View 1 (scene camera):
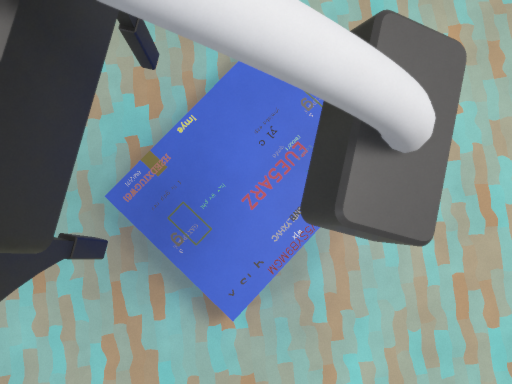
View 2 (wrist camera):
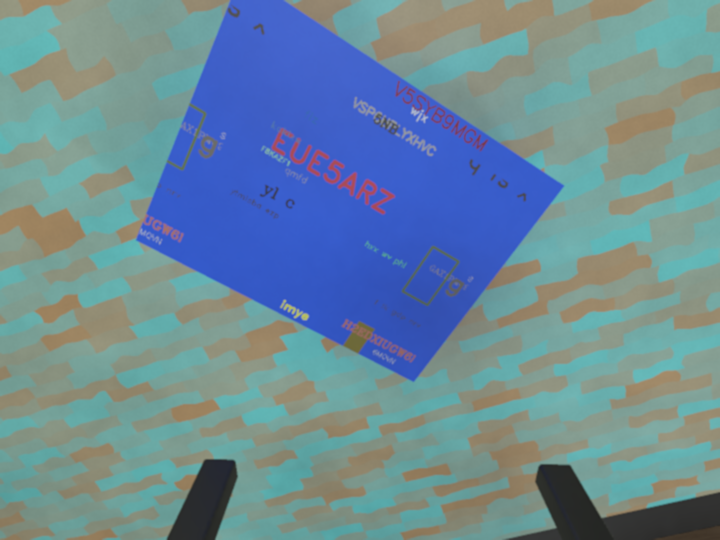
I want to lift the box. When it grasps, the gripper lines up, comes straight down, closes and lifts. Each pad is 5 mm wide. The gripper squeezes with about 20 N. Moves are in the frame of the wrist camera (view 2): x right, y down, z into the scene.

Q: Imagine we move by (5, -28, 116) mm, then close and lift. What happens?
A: It slips out as the fingers close.

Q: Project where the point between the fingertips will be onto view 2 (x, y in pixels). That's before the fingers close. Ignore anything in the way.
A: (382, 323)

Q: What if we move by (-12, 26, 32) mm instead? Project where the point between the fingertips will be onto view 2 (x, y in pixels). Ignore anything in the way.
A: (347, 497)

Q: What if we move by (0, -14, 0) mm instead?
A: (385, 423)
